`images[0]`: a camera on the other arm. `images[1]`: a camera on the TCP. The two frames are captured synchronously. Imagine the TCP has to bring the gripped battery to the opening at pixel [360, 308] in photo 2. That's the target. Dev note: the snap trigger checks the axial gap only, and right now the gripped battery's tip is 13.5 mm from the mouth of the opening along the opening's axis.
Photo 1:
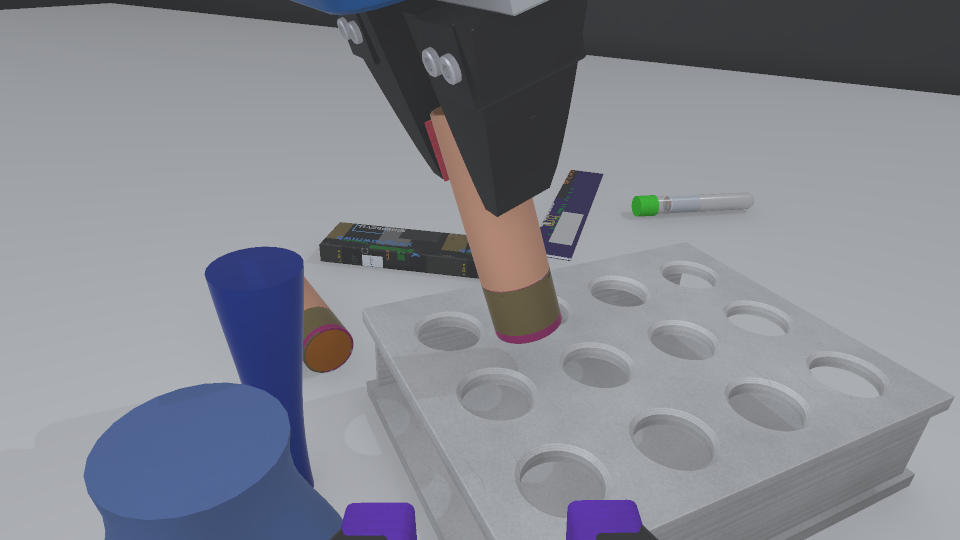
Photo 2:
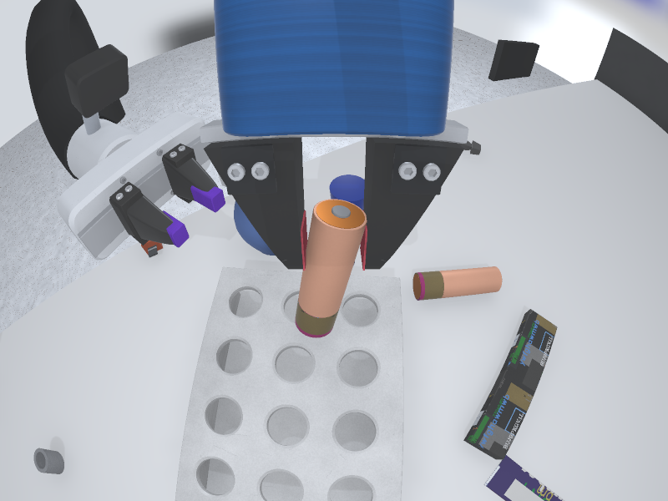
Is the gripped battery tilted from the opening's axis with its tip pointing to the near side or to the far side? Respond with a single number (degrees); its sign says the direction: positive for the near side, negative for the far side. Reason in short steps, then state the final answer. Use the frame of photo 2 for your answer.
Tip at (314, 321)
50 mm back along its center line: (331, 252)
If it were straight, that would be at (307, 273)
The difference has a component of 25.0 px to the far side
At about 2.07 px/mm, that's 25.0 / 2.07 = 12.1 mm
Its back end leans asin(12.1 / 50) = 14° that way, so its tip points to the near side
Answer: +14

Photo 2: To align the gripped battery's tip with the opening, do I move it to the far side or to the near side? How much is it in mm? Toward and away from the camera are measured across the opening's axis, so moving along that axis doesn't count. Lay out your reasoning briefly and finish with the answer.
Photo 2: tip at (314, 321), opening at (360, 308)
Photo 1: tip at (528, 325), opening at (449, 330)
Let g be the gap along the axis, d the offset away from photo 2's camera, and s the offset to the right in photo 2
s ≈ -25.8 mm
In photo 2 it looks -11.5 mm out along the axis: 0.42 g + 0.89 d + 0.15 s = -11.5
In photo 1 it looks 1.8 mm out along the axis: 0.83 g - 0.24 d + 0.5 s = 1.8
Solving: g = 13.4 mm, d = -14.9 mm
Answer: far side, 14.9 mm

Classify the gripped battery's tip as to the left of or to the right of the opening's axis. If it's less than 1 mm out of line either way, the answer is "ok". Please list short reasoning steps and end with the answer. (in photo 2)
Tip at (314, 321), opening at (360, 308)
Gap along the axis ≈ 13.5 mm
Pushed straight in, it lands at (315, 330)
Its miss has a component of 44.1 px left
Scale that way ≈ 1.71 px/mm
Offset = 44.1 / 1.71 = 25.8 mm
Answer: left

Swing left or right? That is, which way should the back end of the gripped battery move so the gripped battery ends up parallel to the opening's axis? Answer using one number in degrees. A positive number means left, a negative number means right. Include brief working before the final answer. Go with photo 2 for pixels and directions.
Tip at (314, 321)
50 mm back along its center line: (331, 252)
If it were straight, that would be at (307, 273)
The difference has a component of 21.7 px right
At about 2.46 px/mm, that's 21.7 / 2.46 = 8.8 mm
Its back end leans asin(8.8 / 50) = 10° that way, so its tip points left
Answer: +10
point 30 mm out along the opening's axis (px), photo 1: (450, 251)
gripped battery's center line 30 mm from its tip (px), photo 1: (505, 238)
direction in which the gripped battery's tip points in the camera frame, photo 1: [0.26, 0.87, 0.41]
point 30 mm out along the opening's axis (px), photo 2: (365, 284)
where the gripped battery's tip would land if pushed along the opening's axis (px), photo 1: (525, 360)

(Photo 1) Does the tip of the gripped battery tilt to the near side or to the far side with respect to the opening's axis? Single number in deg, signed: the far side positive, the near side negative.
-2

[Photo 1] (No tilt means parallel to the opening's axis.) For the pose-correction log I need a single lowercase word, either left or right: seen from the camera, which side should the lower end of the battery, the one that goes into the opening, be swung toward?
left

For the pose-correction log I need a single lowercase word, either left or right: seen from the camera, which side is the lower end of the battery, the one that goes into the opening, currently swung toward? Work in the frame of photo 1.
right
